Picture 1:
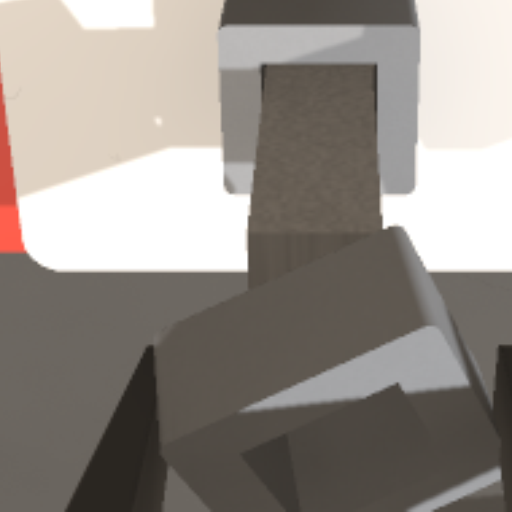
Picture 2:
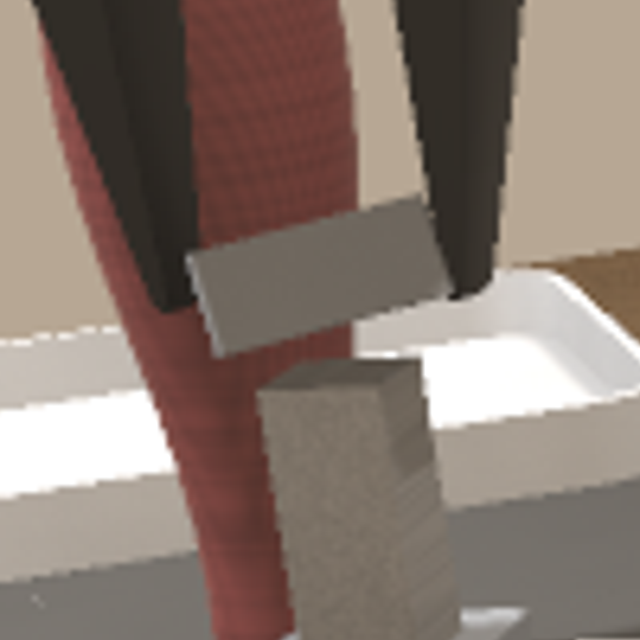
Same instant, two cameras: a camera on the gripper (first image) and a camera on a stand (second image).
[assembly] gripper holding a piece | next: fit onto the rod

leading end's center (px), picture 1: (324, 351)
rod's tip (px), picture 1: (315, 287)
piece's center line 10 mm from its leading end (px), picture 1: (343, 436)
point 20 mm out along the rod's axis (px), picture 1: (311, 439)
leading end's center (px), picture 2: (337, 326)
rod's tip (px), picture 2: (339, 373)
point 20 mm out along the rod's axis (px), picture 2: (313, 212)
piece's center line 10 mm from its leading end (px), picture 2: (313, 246)
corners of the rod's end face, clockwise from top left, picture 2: (256, 391), (302, 360), (420, 355), (377, 386)
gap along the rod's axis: 5 mm
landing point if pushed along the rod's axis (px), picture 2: (344, 364)
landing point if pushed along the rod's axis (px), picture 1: (324, 318)

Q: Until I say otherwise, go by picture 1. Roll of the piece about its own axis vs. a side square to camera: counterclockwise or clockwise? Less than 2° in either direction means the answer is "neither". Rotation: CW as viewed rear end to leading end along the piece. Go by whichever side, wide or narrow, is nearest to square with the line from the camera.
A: counterclockwise

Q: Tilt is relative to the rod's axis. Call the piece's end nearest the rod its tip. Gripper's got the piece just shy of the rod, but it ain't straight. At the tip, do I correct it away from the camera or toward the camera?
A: Away

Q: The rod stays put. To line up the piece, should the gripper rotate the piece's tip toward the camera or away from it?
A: Rotate the tip 8° away from the camera.

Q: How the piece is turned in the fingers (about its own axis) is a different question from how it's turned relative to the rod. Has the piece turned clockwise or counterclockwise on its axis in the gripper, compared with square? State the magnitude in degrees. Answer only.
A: 22° counterclockwise

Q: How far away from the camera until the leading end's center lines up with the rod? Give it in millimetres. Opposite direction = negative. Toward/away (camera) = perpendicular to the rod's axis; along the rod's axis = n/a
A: -5

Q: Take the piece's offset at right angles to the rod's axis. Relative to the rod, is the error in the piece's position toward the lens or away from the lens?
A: Away from the lens

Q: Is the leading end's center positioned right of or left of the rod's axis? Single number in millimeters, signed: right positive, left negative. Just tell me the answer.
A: 1

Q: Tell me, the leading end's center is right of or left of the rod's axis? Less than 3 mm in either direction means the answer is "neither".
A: neither

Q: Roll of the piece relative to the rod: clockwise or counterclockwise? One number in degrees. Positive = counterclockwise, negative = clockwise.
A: 22

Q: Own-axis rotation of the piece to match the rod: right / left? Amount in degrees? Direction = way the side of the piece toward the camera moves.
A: 22° right

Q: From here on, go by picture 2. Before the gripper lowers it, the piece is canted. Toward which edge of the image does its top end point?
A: Left

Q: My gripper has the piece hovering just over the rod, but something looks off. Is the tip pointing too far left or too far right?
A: Too far right.
